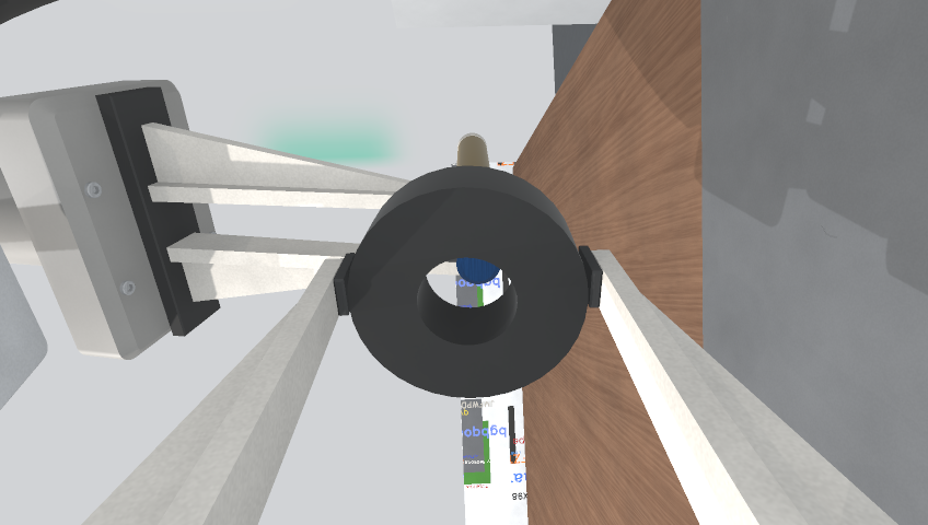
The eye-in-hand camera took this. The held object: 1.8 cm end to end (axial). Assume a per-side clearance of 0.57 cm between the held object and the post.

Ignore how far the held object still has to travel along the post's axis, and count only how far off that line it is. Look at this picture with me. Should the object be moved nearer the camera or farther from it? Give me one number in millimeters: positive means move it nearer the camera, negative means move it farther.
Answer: -0.7 mm
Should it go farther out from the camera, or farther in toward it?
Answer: Farther out from the camera, 0.7 mm.
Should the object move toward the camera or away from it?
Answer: away
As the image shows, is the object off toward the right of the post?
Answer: No
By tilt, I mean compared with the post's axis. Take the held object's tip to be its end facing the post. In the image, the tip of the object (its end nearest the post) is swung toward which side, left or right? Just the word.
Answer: right
